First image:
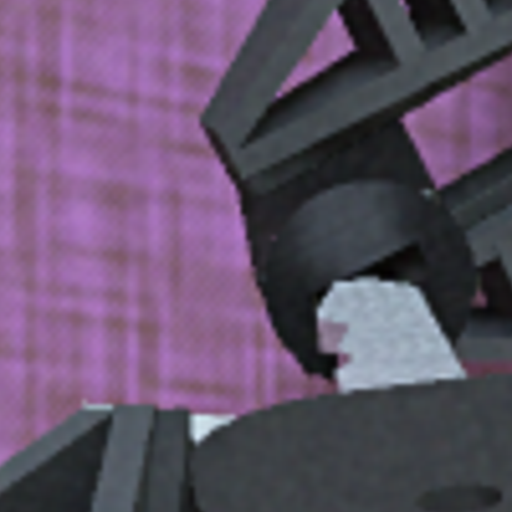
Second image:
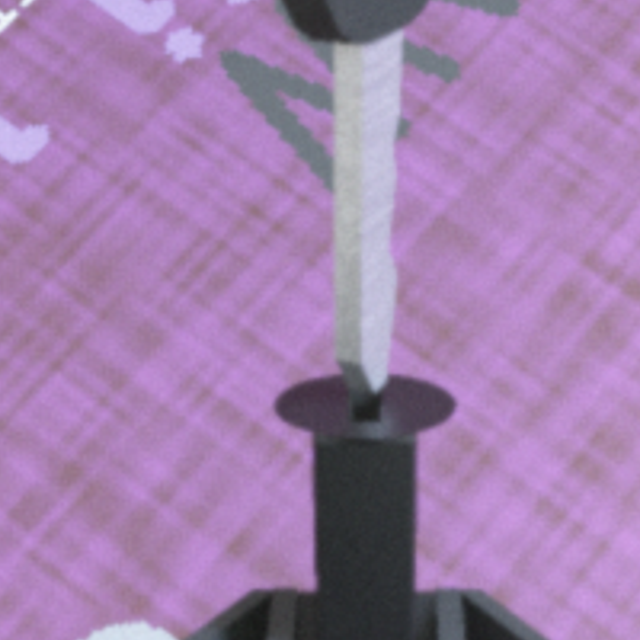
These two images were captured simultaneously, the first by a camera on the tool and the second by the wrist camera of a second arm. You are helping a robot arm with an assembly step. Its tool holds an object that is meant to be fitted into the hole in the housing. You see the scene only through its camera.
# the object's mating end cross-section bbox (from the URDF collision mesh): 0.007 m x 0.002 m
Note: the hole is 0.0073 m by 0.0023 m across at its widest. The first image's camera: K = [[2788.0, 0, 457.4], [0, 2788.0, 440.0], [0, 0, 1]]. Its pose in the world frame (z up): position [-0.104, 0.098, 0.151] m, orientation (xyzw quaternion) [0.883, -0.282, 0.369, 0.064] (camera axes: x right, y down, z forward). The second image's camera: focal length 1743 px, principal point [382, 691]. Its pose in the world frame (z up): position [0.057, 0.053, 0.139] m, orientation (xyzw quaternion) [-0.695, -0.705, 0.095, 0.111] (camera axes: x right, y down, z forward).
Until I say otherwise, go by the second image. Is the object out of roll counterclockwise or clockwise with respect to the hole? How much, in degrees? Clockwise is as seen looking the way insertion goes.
22 deg clockwise

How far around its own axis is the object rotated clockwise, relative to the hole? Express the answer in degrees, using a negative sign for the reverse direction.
+22

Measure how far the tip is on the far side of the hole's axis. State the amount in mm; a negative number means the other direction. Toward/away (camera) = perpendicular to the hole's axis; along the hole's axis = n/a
+1
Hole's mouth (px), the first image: [370, 285]
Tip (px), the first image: [353, 296]
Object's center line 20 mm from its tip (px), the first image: [396, 390]
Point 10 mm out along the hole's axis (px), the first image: [387, 332]
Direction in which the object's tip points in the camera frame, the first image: [-0.15, -0.30, 0.94]
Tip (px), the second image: [367, 385]
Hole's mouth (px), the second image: [365, 404]
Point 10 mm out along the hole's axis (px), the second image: [364, 264]
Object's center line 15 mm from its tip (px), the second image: [368, 172]
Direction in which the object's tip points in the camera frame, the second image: [-0.01, 0.85, 0.53]
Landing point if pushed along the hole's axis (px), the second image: [367, 398]
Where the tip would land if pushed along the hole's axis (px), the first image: [351, 291]
